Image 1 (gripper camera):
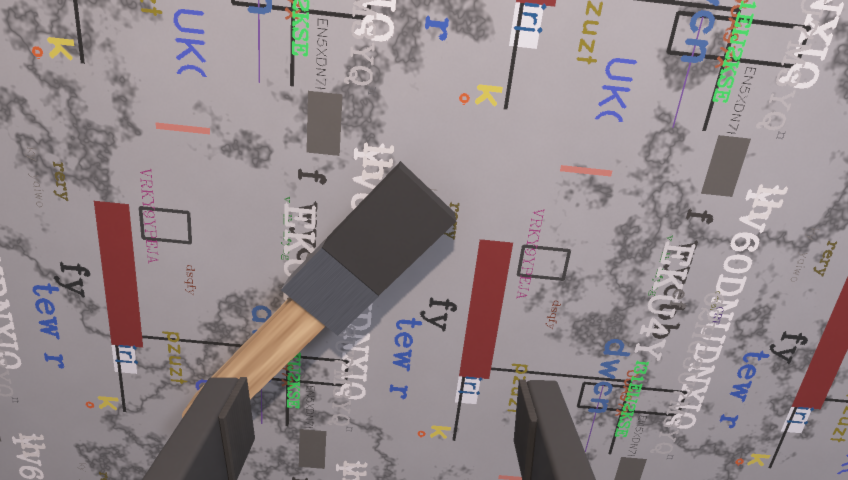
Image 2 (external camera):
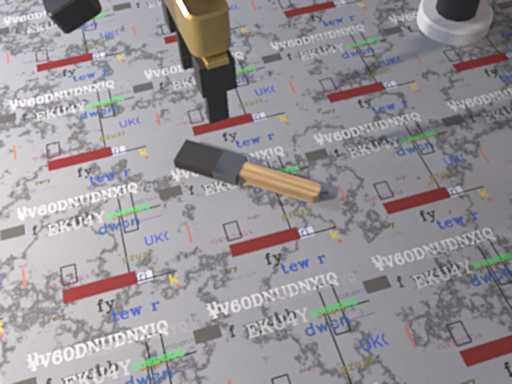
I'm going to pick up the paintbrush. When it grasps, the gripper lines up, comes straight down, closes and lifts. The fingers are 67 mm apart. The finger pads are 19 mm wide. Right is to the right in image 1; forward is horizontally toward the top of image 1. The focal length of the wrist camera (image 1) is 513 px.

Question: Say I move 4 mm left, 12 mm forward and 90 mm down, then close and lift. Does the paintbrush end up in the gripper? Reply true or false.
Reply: false
